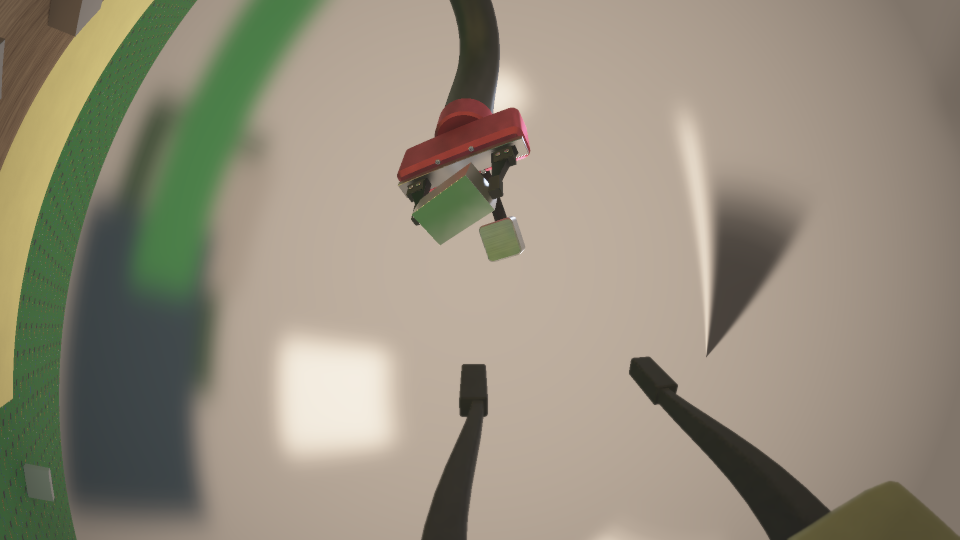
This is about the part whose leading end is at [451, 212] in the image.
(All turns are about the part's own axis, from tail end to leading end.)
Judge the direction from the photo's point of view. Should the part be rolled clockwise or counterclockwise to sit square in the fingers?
clockwise

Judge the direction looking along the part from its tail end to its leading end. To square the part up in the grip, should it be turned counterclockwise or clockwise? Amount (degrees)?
15° counterclockwise

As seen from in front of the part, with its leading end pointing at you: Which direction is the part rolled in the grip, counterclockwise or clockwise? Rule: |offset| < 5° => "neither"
counterclockwise
